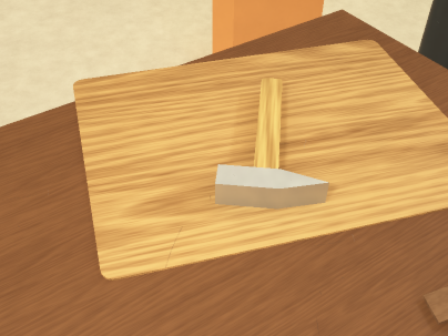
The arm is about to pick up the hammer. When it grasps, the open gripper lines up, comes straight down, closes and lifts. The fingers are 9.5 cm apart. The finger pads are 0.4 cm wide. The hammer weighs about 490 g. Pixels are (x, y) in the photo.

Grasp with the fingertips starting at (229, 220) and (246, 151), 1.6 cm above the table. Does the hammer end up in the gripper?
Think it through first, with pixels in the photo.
Way in: clear.
The fingers overlap it by 1.0 cm from their tips.
Width at the pads: 2.6 cm
Once gripped, the pads press on it about 5° from head-on.
Weight: about 490 g
Center of mass: (261, 181), 2.4 cm horizontally from the middle of where it's gripped
The pads can hold that.
Answer: Yes
